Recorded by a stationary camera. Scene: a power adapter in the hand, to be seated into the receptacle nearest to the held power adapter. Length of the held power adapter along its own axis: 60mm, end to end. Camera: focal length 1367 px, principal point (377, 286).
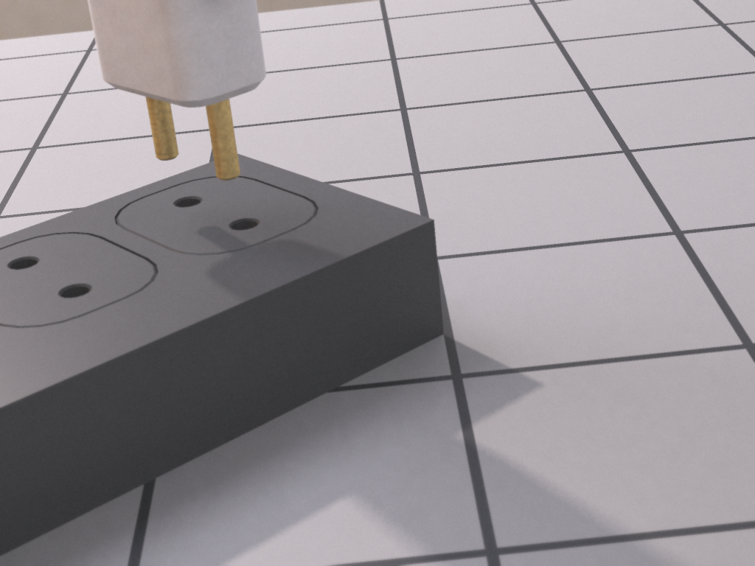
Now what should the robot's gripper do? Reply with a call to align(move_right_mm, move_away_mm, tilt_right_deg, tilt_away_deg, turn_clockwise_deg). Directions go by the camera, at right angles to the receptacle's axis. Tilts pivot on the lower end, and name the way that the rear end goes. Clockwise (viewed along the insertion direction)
align(2.0, 4.6, 0, 0, 2)

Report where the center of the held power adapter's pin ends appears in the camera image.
(197, 167)

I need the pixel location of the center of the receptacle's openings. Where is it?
(215, 212)

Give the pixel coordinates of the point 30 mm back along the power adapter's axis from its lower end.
(171, 7)

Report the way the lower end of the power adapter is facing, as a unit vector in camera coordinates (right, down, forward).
[0.10, 0.90, 0.42]

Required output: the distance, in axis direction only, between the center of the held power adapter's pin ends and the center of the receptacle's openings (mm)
11.2 mm

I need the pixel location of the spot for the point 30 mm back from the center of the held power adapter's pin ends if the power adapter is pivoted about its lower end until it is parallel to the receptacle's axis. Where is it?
(171, 7)

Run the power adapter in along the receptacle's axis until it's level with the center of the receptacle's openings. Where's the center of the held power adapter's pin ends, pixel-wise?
(206, 222)
